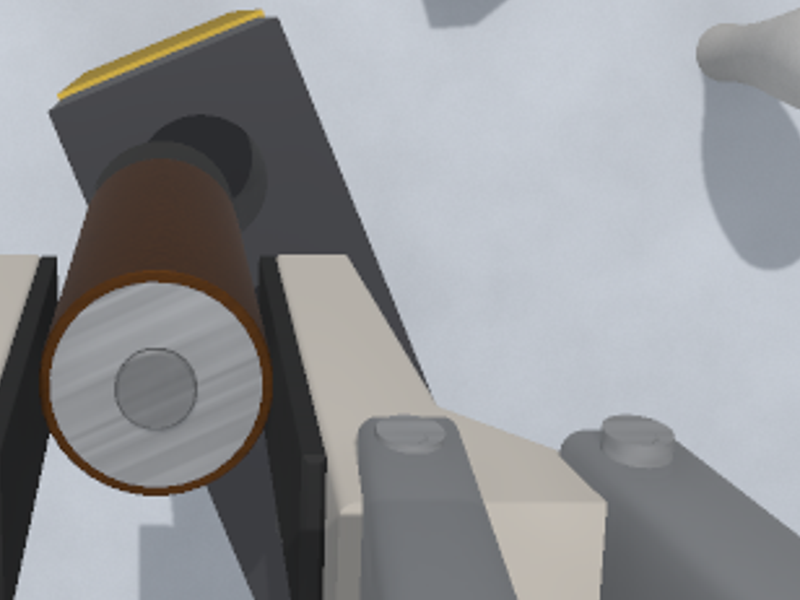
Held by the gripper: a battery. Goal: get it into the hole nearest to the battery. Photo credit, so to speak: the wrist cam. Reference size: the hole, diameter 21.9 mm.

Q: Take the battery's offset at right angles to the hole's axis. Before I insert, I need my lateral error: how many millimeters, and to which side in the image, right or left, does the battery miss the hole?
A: 7 mm, left
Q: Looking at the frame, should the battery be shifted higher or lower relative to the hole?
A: Higher
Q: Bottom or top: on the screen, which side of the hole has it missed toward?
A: bottom
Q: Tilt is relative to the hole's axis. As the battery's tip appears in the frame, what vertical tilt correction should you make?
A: Tip tilted down
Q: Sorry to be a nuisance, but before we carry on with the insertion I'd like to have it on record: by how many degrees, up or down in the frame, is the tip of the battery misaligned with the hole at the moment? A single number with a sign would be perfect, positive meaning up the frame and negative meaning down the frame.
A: +4°
